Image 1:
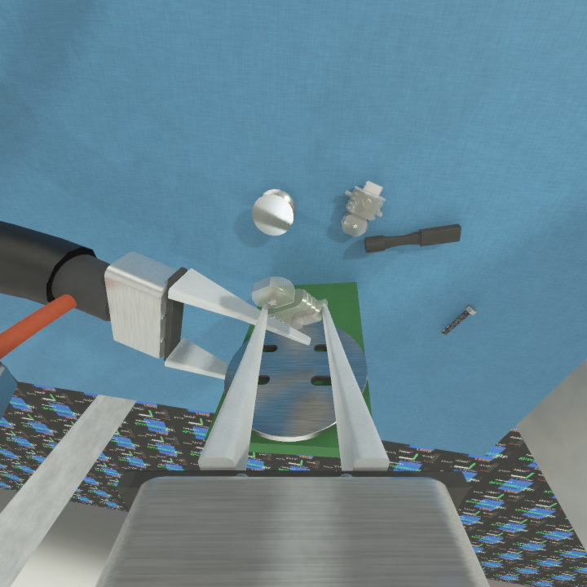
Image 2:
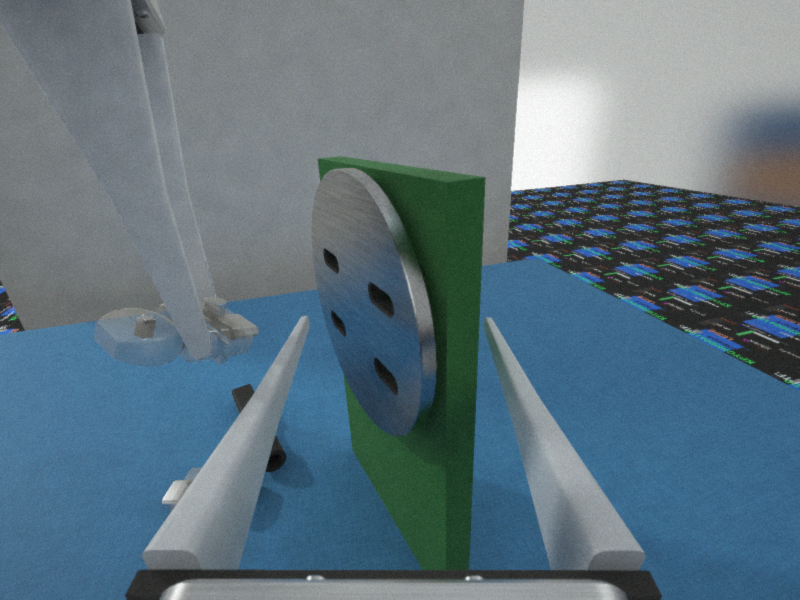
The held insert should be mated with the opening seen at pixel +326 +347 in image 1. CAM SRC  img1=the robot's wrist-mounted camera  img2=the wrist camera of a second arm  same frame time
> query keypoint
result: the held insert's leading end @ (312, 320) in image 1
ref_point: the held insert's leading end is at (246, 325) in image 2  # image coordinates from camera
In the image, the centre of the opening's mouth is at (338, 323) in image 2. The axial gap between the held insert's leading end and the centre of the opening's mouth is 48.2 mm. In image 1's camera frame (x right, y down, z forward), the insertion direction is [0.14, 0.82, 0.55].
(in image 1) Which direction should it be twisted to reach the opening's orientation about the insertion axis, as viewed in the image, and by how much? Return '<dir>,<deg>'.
counterclockwise,7
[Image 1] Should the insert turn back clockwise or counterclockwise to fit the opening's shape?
counterclockwise
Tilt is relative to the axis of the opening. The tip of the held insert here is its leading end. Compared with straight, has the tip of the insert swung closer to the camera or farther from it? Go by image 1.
farther
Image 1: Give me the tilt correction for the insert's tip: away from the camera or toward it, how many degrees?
Toward the camera, 18°
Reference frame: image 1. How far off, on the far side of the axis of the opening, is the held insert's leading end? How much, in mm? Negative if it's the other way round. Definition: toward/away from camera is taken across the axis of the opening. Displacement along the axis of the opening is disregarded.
-14.9
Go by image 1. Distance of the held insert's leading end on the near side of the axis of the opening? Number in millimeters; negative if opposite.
14.9
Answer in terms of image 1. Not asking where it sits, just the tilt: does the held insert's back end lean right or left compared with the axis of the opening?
left
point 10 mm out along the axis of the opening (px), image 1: (325, 340)
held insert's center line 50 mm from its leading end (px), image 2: (135, 336)
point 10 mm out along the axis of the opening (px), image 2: (321, 327)
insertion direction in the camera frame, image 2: [0.88, -0.23, 0.42]
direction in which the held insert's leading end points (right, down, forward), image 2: [0.52, -0.04, 0.85]
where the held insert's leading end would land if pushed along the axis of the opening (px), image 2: (339, 302)
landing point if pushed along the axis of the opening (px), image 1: (317, 360)
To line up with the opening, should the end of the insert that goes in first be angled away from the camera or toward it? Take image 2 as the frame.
toward
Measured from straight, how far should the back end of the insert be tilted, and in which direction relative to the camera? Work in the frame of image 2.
34°, away from the camera
